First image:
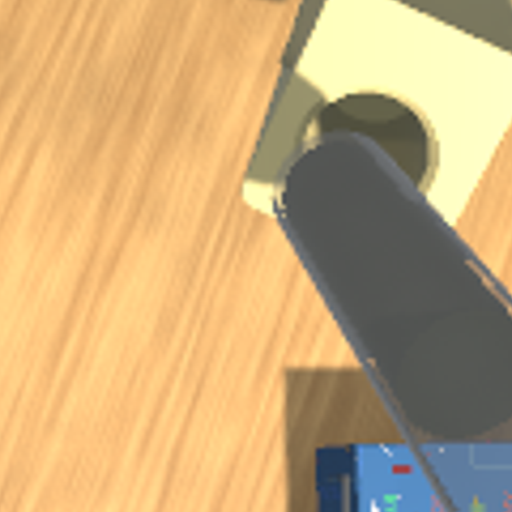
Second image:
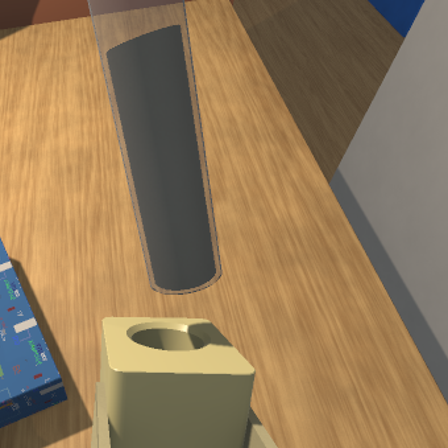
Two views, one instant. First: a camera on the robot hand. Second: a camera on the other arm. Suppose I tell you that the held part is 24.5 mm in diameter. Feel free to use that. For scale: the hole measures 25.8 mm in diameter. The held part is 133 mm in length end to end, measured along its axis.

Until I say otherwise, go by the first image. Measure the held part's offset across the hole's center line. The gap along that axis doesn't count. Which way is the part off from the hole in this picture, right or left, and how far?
Left, 5 mm
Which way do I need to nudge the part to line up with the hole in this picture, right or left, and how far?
Right, 5 mm
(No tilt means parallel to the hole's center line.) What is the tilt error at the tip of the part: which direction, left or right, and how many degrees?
Left, 18°
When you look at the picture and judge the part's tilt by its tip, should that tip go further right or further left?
The tip should go further right.
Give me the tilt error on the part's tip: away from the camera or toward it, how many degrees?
Away from the camera, 2°
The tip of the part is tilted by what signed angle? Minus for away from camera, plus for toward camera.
-2°
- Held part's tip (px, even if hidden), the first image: (333, 190)
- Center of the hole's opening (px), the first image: (365, 156)
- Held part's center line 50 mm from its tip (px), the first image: (414, 303)
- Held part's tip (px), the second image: (185, 280)
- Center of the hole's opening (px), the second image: (167, 335)
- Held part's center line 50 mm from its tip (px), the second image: (158, 130)
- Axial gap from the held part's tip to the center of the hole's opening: 20 mm
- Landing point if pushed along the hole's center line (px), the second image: (180, 333)
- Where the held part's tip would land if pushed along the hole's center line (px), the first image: (339, 154)
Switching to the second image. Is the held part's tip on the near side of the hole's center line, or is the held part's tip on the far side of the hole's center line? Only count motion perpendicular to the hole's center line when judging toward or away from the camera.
Far side
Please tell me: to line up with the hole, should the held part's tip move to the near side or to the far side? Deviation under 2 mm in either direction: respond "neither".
Near side
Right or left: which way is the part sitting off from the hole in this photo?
right
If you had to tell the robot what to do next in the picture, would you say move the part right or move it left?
I'd say move it left.
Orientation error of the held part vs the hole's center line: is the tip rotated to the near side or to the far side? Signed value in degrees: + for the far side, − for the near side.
12
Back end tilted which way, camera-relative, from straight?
Toward the camera.
